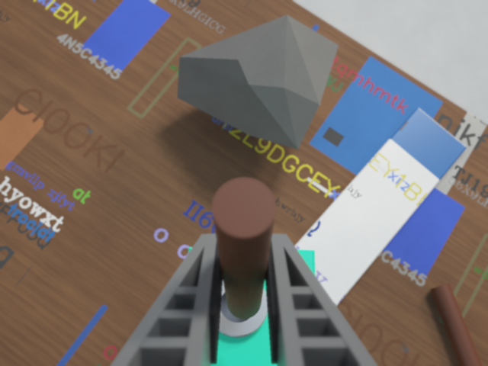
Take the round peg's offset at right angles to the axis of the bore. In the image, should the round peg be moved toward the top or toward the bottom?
Top

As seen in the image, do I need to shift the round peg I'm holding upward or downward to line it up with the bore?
upward

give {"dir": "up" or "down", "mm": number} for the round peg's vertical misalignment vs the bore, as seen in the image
{"dir": "down", "mm": 1.0}

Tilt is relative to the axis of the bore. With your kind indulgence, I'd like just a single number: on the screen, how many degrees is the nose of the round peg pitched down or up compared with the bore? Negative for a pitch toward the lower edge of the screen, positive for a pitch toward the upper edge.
-4.9°

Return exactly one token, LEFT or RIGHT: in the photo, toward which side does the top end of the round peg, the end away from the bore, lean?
LEFT
